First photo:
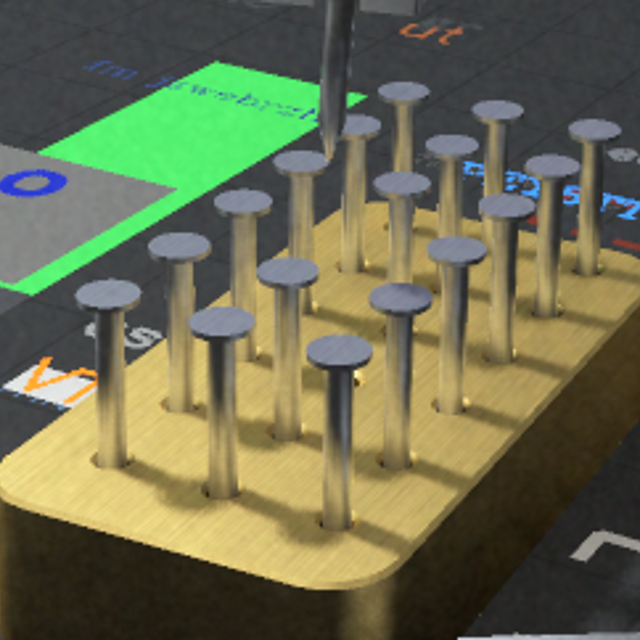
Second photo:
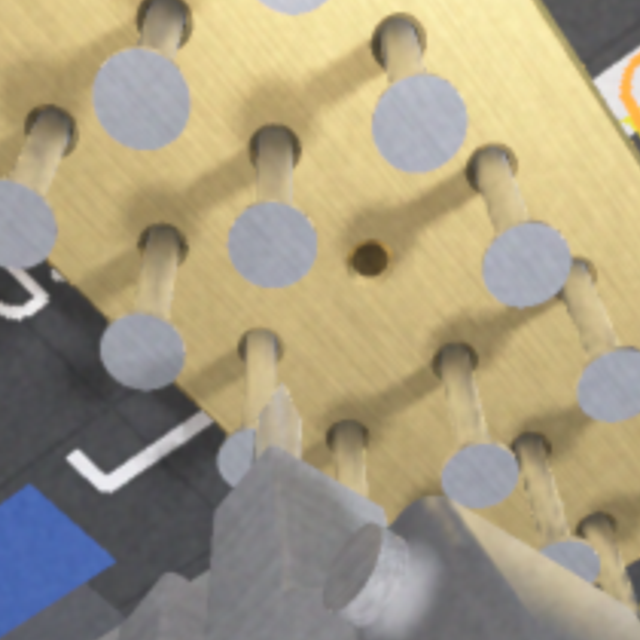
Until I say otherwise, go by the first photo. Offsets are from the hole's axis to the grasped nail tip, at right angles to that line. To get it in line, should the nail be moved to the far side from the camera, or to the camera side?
To the far side from the camera, 12.9 mm.

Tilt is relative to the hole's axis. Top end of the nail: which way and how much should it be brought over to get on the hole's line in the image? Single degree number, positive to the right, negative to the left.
-4°

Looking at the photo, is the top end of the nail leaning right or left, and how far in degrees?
Right, 4°

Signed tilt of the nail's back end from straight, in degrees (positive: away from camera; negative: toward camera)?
-2°

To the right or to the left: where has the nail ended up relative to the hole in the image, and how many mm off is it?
To the left, 3.0 mm
